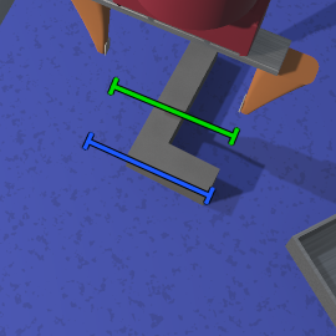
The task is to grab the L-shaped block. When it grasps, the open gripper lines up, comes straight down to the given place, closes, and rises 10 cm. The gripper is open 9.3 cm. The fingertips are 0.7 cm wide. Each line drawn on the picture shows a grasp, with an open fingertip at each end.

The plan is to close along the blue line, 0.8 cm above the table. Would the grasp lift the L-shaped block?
No
